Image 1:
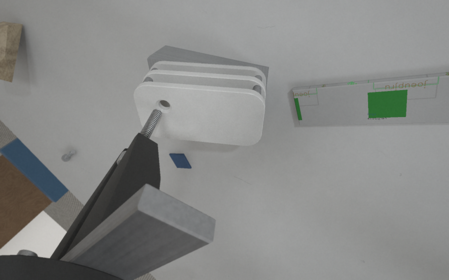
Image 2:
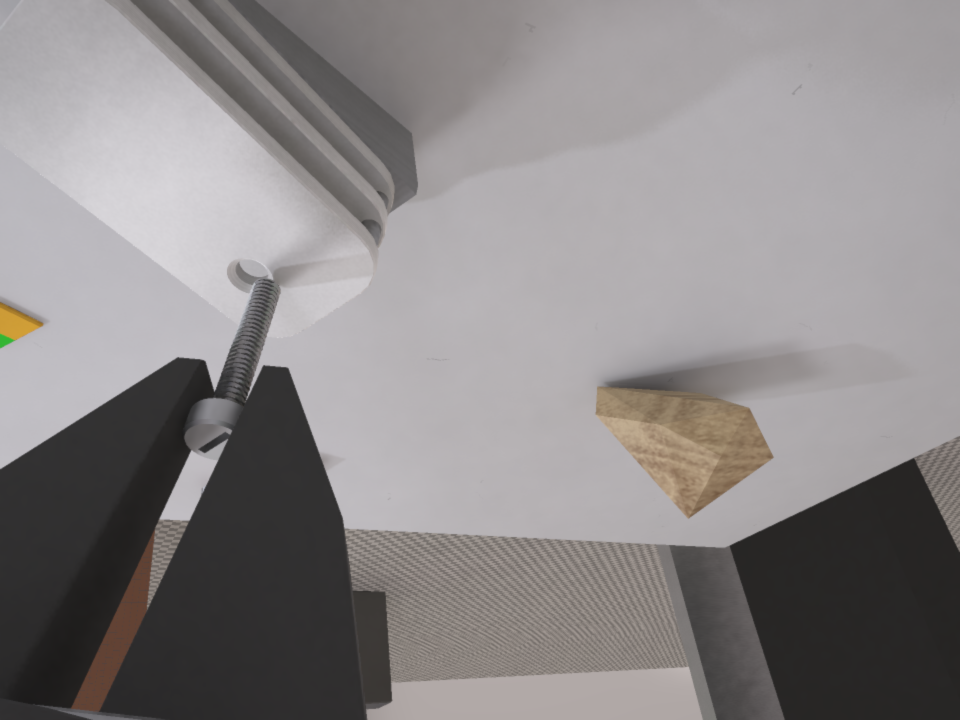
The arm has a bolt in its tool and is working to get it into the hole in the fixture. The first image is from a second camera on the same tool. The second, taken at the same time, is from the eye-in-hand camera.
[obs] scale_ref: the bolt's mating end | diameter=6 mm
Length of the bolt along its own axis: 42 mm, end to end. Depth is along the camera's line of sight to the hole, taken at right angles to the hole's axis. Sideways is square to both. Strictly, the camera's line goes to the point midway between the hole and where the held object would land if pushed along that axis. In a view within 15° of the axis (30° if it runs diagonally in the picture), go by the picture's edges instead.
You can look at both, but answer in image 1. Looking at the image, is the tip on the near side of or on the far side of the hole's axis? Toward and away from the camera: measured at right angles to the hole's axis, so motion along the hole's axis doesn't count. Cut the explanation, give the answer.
Far side
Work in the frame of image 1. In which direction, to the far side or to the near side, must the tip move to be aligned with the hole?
Near side
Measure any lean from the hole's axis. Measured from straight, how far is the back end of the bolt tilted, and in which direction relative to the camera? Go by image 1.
2°, away from the camera
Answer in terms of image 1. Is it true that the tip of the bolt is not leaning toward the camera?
No
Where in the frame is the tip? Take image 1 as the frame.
[157, 112]
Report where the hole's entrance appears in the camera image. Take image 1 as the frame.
[163, 106]
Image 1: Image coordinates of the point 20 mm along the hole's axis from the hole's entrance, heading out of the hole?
[152, 128]
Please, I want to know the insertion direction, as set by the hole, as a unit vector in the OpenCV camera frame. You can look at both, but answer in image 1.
[0.14, -0.68, 0.72]
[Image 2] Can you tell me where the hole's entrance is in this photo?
[250, 276]
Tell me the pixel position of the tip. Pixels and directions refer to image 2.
[267, 287]
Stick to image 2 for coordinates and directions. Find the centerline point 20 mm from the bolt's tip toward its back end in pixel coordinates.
[245, 352]
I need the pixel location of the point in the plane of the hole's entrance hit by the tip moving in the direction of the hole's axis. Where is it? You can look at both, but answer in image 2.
[270, 280]
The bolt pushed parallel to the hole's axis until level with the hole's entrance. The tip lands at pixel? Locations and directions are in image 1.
[159, 109]
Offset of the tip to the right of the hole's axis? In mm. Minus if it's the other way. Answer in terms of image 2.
+4.1
